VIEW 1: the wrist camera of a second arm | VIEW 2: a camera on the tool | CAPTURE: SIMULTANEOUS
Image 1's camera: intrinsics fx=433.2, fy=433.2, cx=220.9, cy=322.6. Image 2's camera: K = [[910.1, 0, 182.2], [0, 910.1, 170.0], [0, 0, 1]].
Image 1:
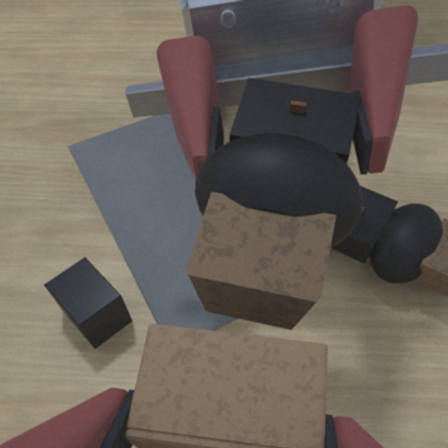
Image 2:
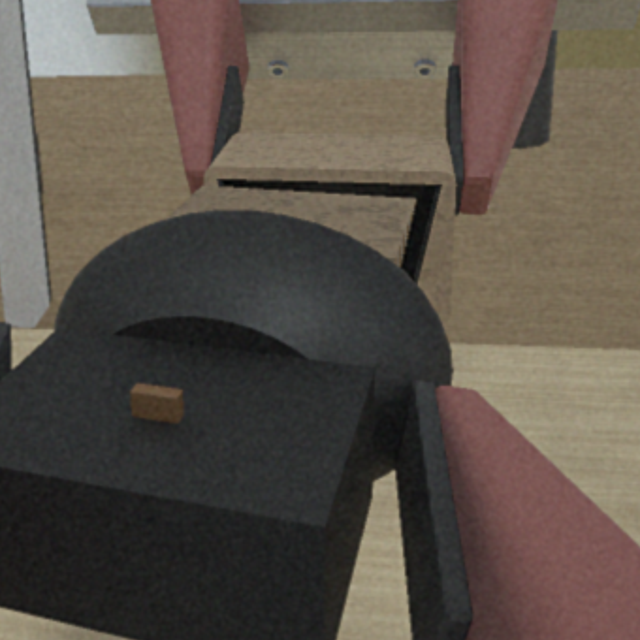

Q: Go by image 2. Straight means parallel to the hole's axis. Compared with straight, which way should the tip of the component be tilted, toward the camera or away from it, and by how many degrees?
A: Away from the camera, 2°

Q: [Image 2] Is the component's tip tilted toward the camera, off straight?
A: Yes.

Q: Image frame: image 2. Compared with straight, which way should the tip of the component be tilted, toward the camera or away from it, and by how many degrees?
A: Away from the camera, 2°

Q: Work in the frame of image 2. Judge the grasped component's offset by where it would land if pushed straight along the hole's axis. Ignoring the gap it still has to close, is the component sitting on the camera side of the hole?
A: Yes

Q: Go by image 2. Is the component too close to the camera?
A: Yes.

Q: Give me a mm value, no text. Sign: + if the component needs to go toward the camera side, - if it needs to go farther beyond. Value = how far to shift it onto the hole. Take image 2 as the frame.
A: -3.3

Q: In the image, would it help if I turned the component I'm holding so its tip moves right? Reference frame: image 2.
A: No

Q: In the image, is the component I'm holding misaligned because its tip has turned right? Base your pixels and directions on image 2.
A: Yes

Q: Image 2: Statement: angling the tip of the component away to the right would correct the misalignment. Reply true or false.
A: false

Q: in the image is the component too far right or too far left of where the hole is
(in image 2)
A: too far left
